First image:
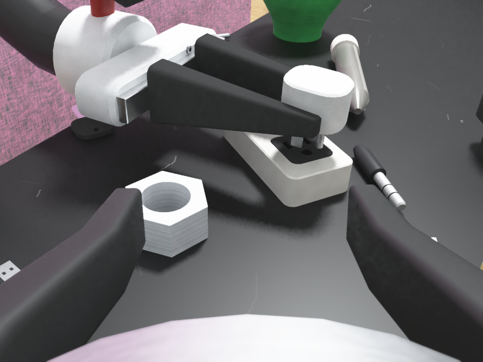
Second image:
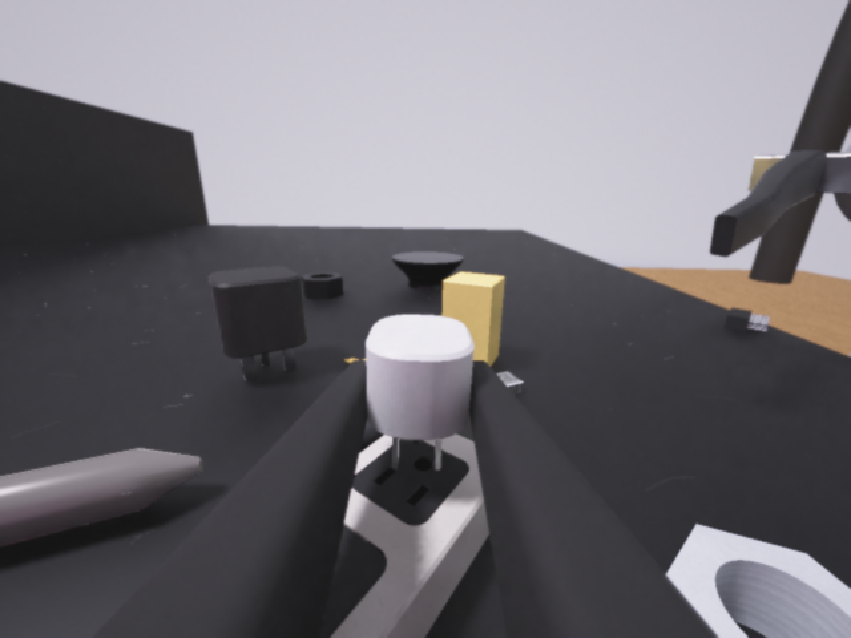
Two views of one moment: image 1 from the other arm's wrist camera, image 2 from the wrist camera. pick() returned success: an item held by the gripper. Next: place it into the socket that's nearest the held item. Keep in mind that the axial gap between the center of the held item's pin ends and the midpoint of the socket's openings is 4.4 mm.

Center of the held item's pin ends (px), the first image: (308, 143)
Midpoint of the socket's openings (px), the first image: (301, 146)
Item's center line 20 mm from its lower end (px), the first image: (313, 113)
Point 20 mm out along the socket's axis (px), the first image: (304, 116)
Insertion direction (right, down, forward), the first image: [-0.04, 0.81, 0.59]
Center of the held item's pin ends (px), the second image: (416, 451)
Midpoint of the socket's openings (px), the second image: (411, 474)
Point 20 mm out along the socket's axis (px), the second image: (411, 418)
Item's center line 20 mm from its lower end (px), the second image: (418, 395)
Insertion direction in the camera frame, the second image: [-0.01, 0.95, 0.32]
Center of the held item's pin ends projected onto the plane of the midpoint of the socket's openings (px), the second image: (416, 463)
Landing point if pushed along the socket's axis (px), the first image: (308, 150)

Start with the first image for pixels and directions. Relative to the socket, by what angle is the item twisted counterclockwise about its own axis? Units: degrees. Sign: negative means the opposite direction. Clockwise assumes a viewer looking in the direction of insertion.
36

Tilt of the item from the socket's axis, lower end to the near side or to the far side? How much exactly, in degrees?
Far side, 2 degrees

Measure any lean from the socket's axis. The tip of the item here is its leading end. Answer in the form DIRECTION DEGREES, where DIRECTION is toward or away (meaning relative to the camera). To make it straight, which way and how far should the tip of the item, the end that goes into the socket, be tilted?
toward 2

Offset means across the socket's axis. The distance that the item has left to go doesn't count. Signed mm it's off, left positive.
-4.1 mm

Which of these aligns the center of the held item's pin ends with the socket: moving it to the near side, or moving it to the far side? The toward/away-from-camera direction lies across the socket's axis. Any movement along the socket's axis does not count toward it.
Far side

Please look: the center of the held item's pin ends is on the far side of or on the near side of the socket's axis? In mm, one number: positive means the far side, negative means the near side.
-2.9
